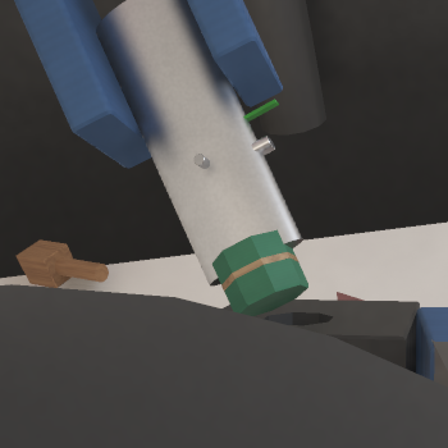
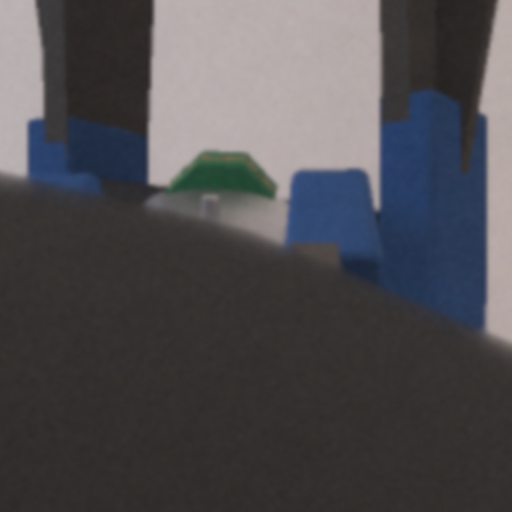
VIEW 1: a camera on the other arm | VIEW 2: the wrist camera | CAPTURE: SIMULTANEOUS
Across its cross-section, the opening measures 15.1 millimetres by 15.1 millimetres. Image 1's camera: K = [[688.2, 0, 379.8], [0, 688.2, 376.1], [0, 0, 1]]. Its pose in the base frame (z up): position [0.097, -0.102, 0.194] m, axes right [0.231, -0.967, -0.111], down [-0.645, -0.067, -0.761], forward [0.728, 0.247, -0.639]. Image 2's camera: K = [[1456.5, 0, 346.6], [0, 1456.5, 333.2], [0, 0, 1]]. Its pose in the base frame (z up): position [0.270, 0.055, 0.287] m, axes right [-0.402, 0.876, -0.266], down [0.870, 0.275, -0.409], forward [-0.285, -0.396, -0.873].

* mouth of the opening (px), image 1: [297, 318]
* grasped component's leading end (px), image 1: [273, 301]
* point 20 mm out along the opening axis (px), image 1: [294, 227]
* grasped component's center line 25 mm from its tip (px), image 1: [222, 189]
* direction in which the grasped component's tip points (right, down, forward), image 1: [0.42, 0.91, -0.05]
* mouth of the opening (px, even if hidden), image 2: [225, 308]
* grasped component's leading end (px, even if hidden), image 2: [224, 202]
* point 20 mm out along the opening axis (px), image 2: [153, 306]
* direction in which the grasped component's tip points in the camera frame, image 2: [-0.02, -0.30, 0.96]
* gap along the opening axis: 6.2 mm
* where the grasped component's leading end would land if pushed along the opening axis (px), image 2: [245, 205]
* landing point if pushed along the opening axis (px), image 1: [274, 332]
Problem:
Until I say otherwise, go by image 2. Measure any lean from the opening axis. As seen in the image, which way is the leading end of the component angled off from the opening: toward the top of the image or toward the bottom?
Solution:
top
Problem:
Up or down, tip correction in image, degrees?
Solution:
Down 14°
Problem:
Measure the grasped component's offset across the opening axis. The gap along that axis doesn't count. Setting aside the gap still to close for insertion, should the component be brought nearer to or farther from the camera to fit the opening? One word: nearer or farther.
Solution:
farther
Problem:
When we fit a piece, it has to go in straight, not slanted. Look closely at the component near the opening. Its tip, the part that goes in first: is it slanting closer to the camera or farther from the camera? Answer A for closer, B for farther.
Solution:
B
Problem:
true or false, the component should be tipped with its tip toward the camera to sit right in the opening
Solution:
true
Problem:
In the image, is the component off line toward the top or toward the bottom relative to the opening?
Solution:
Toward the top
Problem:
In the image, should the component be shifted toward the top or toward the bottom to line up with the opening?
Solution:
Toward the bottom
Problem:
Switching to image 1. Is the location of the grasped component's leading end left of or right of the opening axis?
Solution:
left
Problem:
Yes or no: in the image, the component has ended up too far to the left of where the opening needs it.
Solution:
Yes
